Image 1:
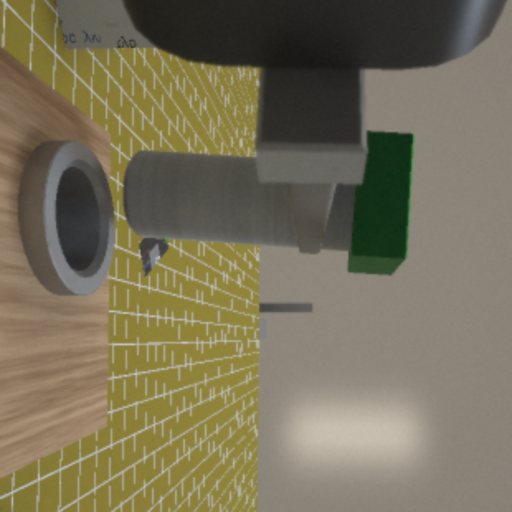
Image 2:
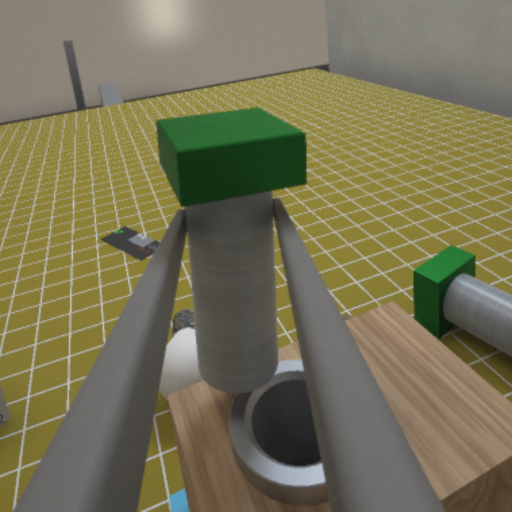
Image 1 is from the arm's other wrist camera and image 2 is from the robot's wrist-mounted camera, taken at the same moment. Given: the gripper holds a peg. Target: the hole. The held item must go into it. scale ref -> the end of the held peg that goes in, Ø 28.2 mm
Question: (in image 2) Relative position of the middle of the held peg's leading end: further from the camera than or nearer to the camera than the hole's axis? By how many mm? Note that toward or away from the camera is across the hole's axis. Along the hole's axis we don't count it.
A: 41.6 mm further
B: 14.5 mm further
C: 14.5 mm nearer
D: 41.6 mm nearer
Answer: B

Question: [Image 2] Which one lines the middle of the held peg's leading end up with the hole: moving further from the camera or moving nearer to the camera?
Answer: Nearer
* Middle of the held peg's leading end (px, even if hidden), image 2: [238, 364]
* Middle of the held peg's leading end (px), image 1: [136, 193]
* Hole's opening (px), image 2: [296, 413]

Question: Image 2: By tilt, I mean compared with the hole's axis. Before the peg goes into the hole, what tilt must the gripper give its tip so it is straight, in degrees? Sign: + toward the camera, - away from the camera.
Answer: -2°

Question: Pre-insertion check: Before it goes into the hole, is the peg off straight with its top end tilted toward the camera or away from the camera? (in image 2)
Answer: Its top end is tilted 2° away from the camera.
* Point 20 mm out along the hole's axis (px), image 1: [152, 219]
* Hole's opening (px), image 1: [84, 219]
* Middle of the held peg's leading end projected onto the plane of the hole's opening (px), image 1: [112, 194]

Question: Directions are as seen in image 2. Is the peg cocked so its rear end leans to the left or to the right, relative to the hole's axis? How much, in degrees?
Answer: Right, 4 deg

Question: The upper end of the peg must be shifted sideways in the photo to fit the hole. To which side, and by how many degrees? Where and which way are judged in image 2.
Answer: Left, 4°
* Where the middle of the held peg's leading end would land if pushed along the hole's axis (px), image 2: [241, 383]
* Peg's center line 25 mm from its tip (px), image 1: [212, 198]
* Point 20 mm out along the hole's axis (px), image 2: [291, 363]

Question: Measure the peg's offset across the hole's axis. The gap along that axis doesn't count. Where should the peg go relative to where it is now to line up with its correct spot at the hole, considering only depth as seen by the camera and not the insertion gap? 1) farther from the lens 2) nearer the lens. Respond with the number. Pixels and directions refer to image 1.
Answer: 2

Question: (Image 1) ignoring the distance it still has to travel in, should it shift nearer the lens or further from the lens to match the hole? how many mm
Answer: nearer the lens, 21.5 mm
